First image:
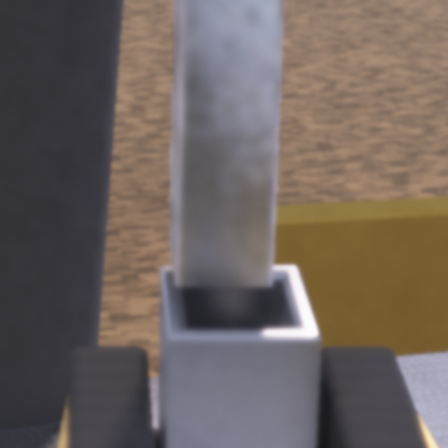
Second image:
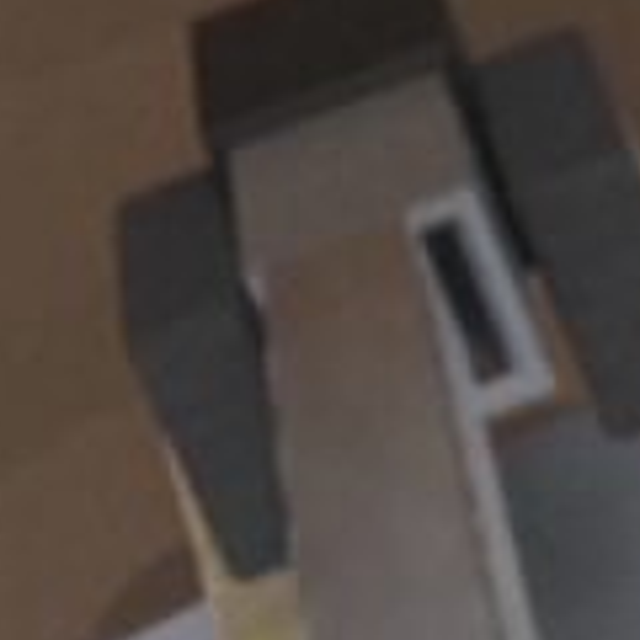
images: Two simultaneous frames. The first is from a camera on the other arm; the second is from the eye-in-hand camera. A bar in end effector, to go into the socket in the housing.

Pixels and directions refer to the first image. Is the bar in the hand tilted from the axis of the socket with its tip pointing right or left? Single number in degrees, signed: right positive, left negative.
0
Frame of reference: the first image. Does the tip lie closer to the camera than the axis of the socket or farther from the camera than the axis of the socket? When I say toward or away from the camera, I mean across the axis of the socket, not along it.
Farther
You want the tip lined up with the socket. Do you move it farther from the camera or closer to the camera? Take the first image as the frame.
Closer
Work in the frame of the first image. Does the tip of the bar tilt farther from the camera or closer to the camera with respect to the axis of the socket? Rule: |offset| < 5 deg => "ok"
ok
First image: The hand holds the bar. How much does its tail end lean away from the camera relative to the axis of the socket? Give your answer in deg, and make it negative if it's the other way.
1
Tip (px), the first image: [219, 264]
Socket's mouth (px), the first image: [236, 298]
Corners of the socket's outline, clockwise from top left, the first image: [180, 273], [282, 273], [298, 326], [187, 326]
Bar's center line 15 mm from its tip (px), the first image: [223, 131]
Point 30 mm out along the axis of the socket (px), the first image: [246, 21]
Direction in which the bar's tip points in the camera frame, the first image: [0.01, 0.96, 0.28]
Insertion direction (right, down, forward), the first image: [0.01, 0.96, 0.29]
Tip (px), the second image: [361, 310]
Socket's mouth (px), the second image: [401, 334]
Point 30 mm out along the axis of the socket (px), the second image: [448, 559]
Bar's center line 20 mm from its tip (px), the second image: [386, 449]
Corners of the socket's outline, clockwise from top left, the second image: [285, 290], [452, 226], [516, 378], [350, 441]
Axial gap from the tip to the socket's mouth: 2.2 mm
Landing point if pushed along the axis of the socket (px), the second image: [358, 296]
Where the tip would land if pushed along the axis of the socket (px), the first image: [219, 282]
